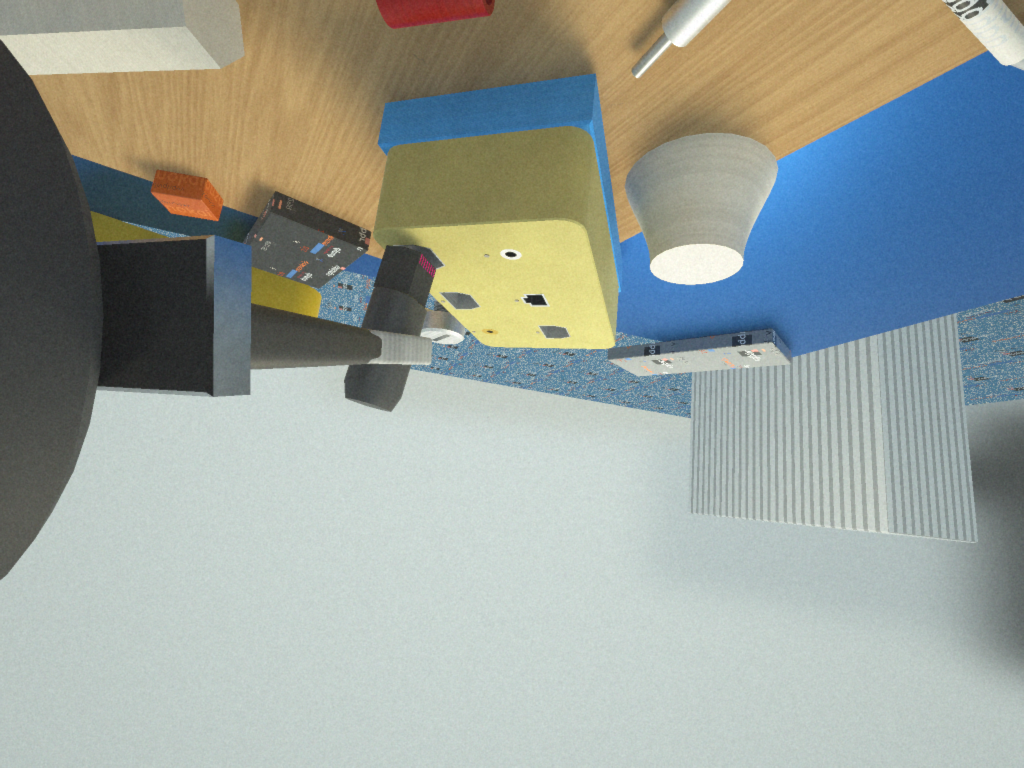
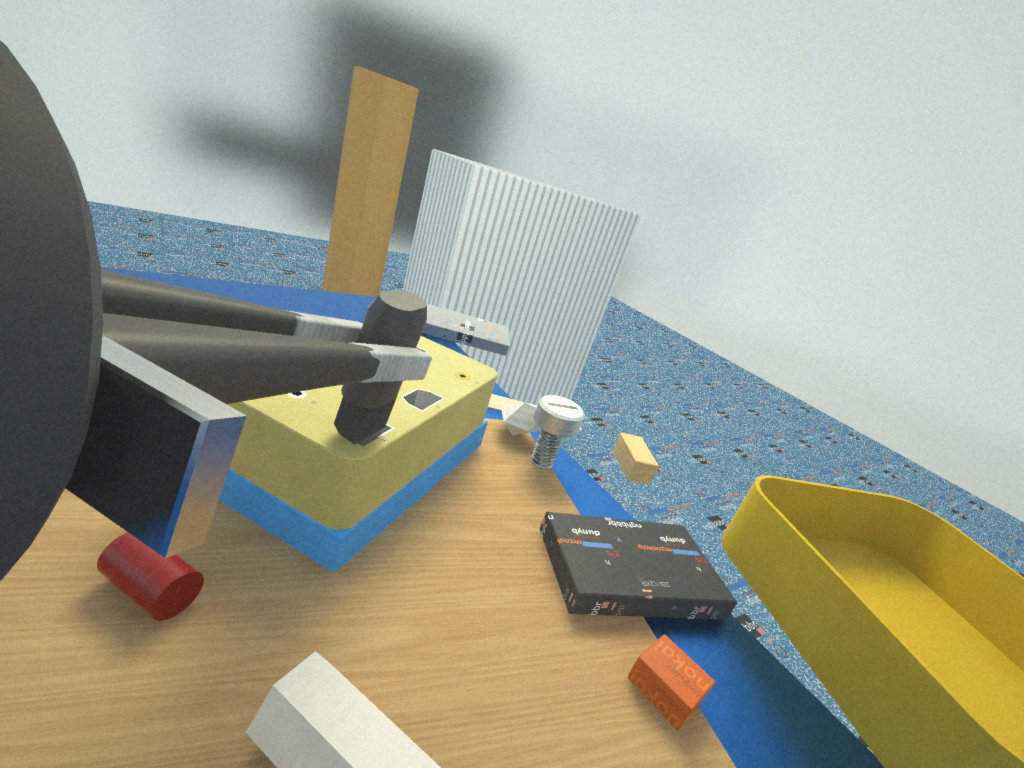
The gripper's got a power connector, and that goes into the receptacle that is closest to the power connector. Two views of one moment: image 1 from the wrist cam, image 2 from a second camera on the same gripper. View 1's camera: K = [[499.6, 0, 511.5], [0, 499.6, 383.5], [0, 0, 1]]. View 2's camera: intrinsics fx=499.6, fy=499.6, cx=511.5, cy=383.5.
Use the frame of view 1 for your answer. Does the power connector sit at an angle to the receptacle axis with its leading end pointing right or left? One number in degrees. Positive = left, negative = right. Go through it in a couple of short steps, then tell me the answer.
Leading end at (414, 259)
50 mm back along its center line: (375, 383)
If it were straight, that would be at (393, 386)
The difference has a component of 18.3 px left
At about 2.85 px/mm, that's 18.3 / 2.85 = 6.4 mm
Its back end leans asin(6.4 / 50) = 7° that way, so its leading end points right
So: -7
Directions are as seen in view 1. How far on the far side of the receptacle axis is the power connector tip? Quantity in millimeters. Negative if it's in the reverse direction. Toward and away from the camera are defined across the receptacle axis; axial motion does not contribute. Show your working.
View 1: leading end at (414, 259), receptacle at (421, 257)
View 2: leading end at (357, 427), receptacle at (365, 429)
Let g be the gap along the axis, d the offset away from view 1's camera, and s the offset to the right in view 1
s ≈ -2.8 mm
In view 1 it looks 1.0 mm out along the axis: 0.91 g + 0.43 d = 1.0
In view 2 it looks -3.1 mm across the axis (right is positive): 0.89 d - 0.46 s = -3.1
Solving: g = 3.4 mm, d = -4.9 mm
So: -4.9
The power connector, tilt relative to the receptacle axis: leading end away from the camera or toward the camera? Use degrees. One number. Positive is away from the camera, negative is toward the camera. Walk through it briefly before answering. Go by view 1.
If it were straight, the power connector would be seen about 65° from end-on
It's seen about 70° from end-on
Its back end leans 70 - 65 = 5° away from the camera, so its leading end points toward the camera
So: -5
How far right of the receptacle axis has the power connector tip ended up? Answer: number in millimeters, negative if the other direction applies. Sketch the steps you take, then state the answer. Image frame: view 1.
Leading end at (414, 259), receptacle at (421, 257)
Gap along the axis ≈ 3.4 mm
Pushed straight in, it lands at (415, 250)
Its miss has a component of 7.3 px left
Scale that way ≈ 2.64 px/mm
Offset = 7.3 / 2.64 = 2.8 mm
So: -2.8
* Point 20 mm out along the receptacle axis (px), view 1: (414, 305)
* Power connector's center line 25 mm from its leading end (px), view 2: (376, 376)
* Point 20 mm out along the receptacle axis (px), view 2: (373, 387)
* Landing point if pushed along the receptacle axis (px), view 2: (356, 434)
